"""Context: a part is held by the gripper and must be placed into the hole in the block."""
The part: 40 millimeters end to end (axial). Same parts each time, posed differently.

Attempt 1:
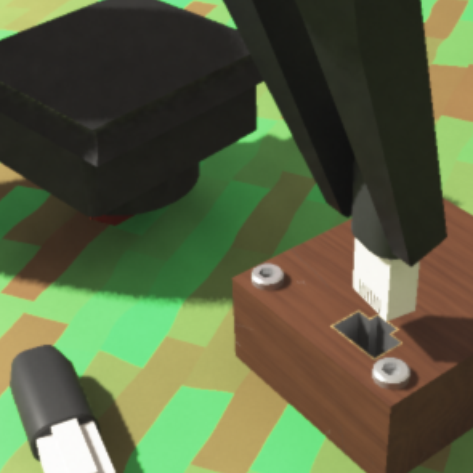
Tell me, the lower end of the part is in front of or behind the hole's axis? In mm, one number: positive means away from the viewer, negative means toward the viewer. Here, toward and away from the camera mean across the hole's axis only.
0.6
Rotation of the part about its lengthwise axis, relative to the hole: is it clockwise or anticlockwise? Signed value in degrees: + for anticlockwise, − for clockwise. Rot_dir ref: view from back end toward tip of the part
-10
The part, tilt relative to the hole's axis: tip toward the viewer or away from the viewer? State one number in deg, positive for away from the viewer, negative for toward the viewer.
0
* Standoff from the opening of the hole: 8.8 mm

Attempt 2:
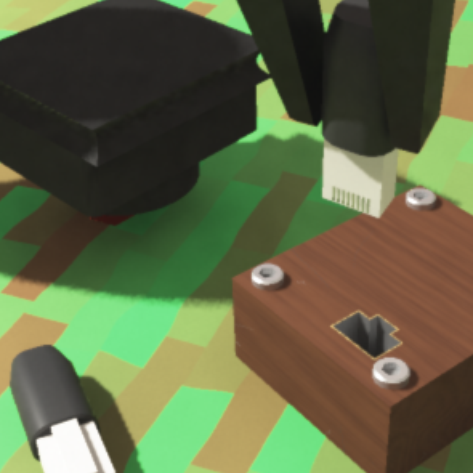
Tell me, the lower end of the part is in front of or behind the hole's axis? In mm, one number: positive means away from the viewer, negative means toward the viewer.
4.3
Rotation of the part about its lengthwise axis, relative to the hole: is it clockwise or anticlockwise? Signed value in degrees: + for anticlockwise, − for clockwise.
21
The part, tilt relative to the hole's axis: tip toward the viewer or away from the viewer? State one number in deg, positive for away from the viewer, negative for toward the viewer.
8
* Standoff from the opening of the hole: 29.8 mm

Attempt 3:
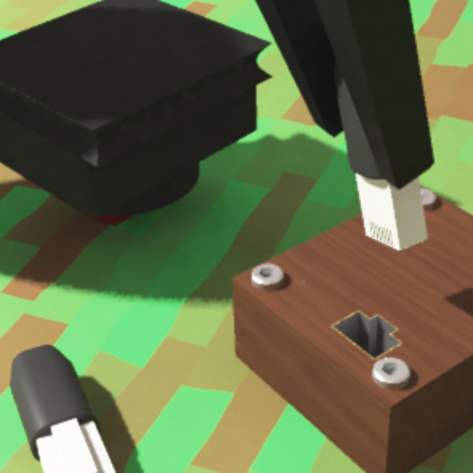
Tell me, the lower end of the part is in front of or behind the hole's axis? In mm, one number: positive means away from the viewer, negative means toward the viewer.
10.1
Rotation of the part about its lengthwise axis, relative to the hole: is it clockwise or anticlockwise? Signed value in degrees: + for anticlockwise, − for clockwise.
-9
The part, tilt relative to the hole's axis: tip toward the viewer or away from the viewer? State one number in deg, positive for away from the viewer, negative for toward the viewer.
-12
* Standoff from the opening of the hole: 16.9 mm

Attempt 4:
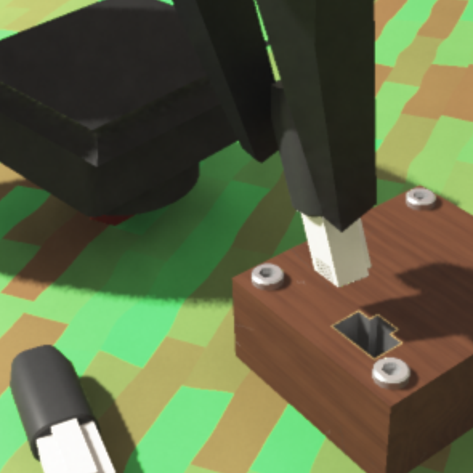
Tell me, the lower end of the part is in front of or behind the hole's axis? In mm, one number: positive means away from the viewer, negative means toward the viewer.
5.1
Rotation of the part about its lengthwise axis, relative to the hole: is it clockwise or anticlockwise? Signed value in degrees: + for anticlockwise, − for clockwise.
-16
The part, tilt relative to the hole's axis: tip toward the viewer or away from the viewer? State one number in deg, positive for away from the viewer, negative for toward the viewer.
-14
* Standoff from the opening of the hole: 11.0 mm

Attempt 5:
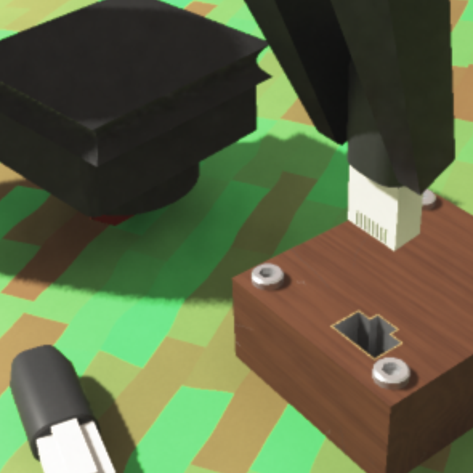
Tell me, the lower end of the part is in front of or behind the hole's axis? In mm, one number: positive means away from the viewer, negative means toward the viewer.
-0.8
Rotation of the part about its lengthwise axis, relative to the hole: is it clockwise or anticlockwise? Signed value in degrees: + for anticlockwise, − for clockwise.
3
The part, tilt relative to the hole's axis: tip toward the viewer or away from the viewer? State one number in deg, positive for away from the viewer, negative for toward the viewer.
7
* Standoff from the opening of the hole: 27.1 mm

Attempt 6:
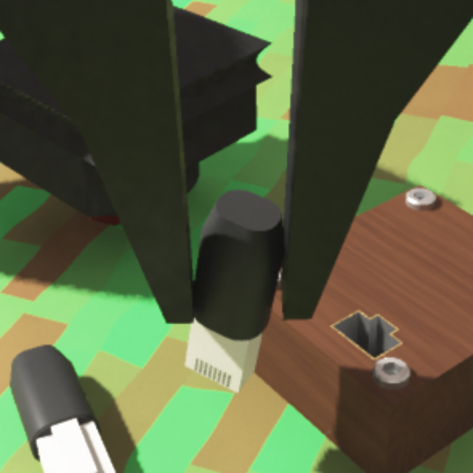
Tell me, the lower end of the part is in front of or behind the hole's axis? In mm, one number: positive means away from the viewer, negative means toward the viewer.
-11.5
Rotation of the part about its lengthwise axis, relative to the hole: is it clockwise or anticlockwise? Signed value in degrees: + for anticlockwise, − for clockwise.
25
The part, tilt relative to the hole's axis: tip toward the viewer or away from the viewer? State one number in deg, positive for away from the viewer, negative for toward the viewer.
5
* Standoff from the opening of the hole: 1.2 mm

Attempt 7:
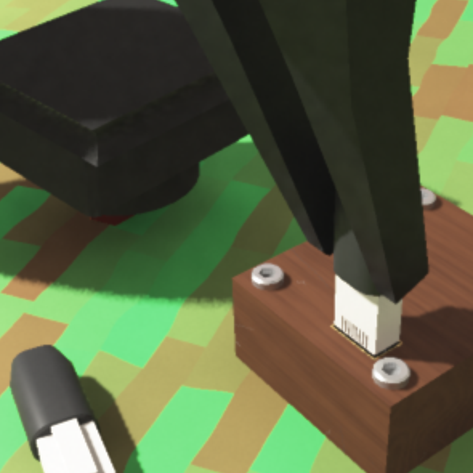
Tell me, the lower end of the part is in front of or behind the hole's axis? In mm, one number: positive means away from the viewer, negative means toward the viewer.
0.0
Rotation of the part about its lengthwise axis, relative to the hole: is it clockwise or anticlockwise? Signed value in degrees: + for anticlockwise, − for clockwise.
0
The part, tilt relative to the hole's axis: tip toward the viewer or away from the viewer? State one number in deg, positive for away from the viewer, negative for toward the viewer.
0
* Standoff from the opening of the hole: 0.4 mm
